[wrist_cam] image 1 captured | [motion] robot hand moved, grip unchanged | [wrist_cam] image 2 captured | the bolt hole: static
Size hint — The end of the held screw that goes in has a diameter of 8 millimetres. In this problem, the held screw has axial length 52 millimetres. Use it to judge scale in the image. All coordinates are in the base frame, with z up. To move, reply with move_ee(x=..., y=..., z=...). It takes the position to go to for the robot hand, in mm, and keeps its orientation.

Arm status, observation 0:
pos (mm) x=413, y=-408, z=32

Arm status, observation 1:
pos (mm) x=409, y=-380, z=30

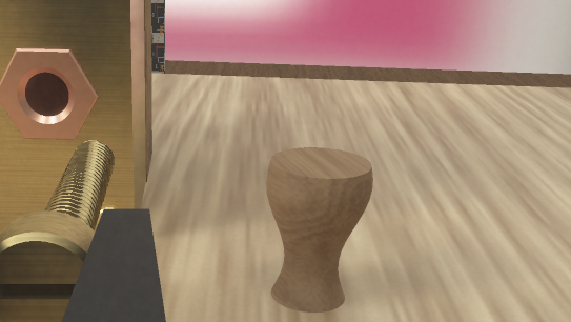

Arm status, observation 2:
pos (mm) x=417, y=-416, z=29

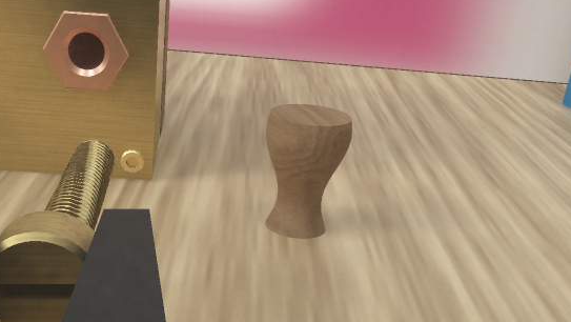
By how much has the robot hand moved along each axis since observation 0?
x=4, y=-8, z=-3
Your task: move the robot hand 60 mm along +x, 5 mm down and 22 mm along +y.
move_ee(x=477, y=-394, z=24)
